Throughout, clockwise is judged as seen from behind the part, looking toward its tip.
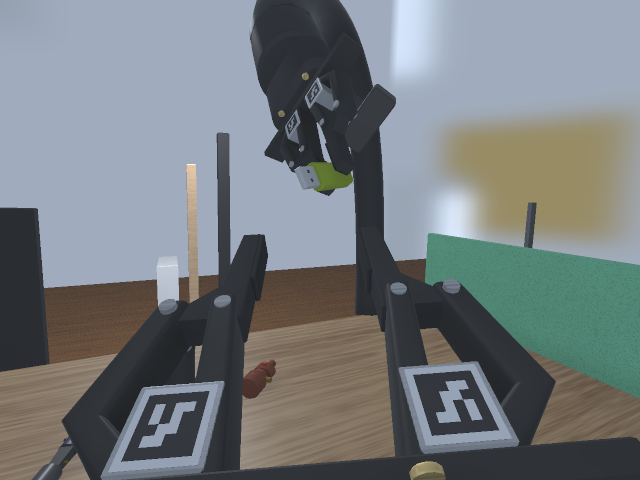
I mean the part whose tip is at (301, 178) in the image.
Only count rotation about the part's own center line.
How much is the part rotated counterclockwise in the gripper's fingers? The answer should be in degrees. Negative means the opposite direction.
17
